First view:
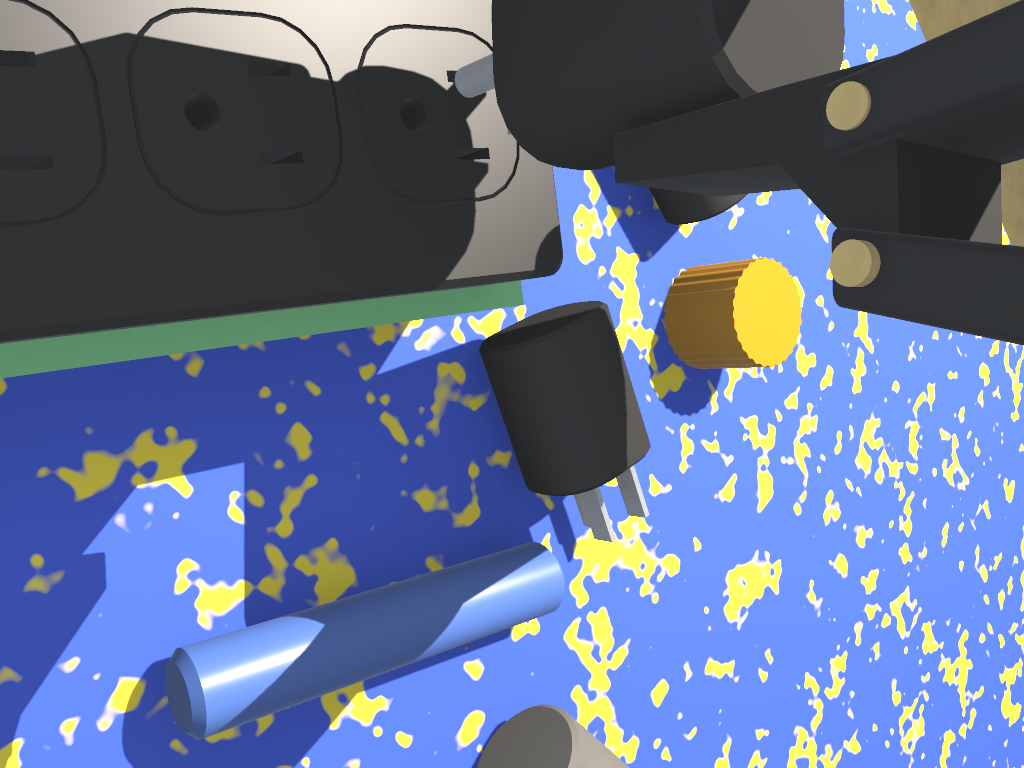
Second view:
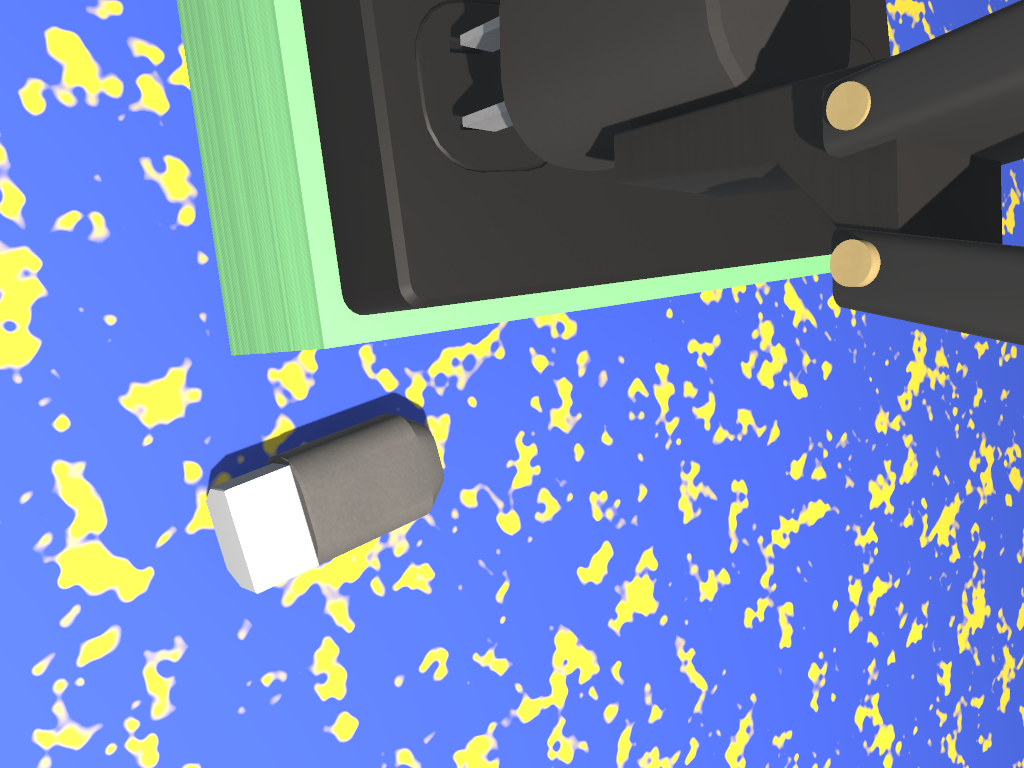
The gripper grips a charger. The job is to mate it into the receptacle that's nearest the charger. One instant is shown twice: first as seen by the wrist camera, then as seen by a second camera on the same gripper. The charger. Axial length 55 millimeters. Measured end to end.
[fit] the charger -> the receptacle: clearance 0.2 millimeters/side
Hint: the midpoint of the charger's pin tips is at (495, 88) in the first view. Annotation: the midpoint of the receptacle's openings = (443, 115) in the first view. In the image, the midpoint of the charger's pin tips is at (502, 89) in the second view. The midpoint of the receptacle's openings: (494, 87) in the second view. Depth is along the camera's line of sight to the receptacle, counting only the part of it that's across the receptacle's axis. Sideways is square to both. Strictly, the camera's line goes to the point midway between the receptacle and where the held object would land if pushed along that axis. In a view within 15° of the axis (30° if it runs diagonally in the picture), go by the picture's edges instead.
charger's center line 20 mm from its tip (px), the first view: (578, 55)
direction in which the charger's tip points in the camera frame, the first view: [-0.61, 0.01, 0.79]
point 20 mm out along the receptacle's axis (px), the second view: (572, 55)
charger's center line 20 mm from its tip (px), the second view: (585, 56)
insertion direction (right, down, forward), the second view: [-0.61, 0.00, 0.79]
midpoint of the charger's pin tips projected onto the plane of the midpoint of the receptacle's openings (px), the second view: (473, 101)
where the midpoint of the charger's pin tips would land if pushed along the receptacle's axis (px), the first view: (466, 100)
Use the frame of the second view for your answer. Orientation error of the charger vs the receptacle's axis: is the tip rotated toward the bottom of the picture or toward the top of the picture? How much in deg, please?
0 degrees
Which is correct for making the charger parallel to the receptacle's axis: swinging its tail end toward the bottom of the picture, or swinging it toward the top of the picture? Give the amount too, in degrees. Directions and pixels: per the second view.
0 degrees
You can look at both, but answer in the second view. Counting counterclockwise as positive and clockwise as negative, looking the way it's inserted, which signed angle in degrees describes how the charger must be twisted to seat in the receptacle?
7°
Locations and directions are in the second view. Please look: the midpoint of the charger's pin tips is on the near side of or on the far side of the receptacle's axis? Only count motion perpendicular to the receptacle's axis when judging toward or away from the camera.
near side
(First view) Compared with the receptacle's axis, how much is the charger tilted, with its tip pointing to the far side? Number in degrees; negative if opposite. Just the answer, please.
0
